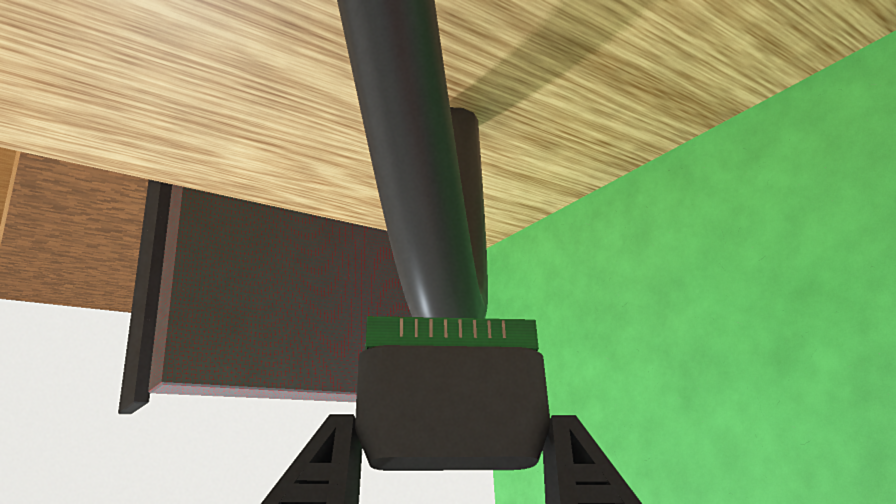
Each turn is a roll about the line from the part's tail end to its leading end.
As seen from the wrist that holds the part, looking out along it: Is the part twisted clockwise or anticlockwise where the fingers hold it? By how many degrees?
5.8° clockwise
